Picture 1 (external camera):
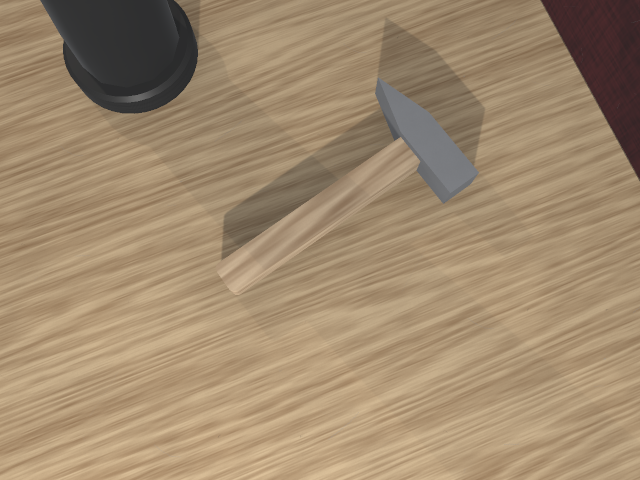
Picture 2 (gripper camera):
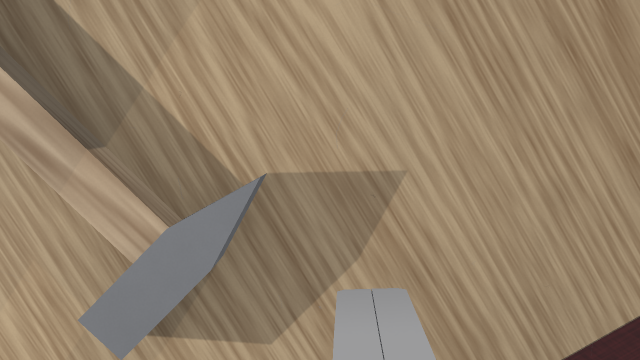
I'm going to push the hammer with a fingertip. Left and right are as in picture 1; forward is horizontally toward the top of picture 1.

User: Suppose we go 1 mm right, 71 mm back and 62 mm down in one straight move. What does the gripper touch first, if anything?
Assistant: Nothing
